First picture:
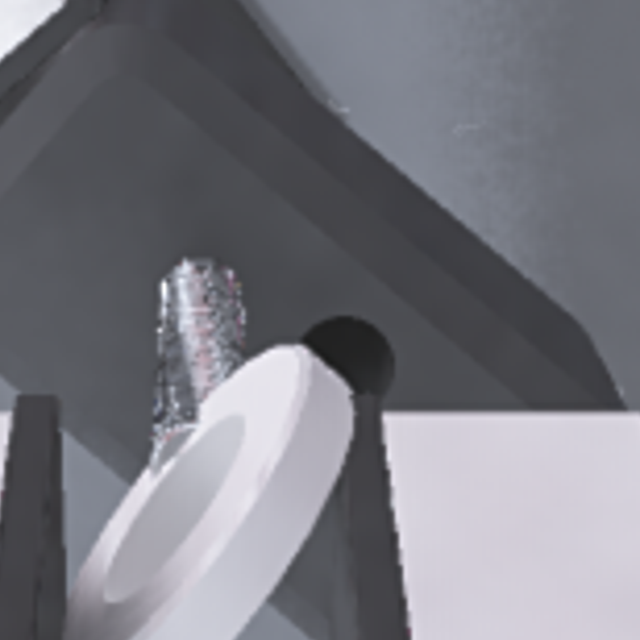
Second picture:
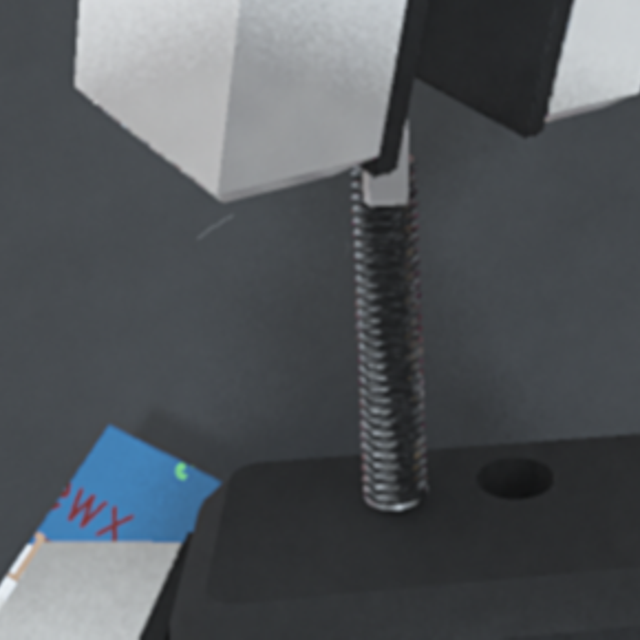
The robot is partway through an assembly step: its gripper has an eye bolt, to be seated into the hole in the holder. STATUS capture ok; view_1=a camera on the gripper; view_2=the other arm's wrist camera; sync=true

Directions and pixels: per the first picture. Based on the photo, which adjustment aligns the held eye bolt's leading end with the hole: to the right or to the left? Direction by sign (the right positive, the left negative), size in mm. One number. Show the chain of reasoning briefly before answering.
Tip at [201, 294], hole at [343, 366]
Gap along the axis ≈ 0.5 mm
Pushed straight in, it lands at [201, 291]
Its miss has a component of 136.3 px to the left
Scale that way ≈ 20.12 px/mm
Offset = 136.3 / 20.12 = 6.8 mm
Answer: 6.8
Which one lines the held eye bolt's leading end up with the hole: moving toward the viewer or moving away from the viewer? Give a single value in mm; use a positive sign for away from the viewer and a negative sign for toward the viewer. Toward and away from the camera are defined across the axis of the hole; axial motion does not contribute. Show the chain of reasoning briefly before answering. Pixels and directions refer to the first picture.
The first picture: tip at [201, 294], hole at [343, 366]
The second picture: tip at [395, 495], hole at [515, 477]
Let g be the gap along the axis, d the offset away from the first picture's camera, and s the offset to the right in the first picture
s ≈ -6.8 mm
In the first picture it looks -4.4 mm out along the axis: 0.36 g + 0.93 d + 0.08 s = -4.4
In the second picture it looks -1.0 mm out along the axis: 0.86 g - 0.31 d + 0.41 s = -1.0
Solving: g = 0.5 mm, d = -4.3 mm
Answer: 4.3
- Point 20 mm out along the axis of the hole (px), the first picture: [375, 553]
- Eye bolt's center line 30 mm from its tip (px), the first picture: [199, 572]
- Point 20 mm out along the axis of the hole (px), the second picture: [513, 180]
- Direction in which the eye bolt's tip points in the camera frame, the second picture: [0.01, 0.98, 0.19]
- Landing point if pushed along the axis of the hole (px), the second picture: [395, 502]
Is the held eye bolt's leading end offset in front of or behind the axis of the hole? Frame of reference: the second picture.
In front
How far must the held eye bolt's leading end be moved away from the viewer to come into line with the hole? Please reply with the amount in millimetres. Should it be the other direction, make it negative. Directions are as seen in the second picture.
2.4
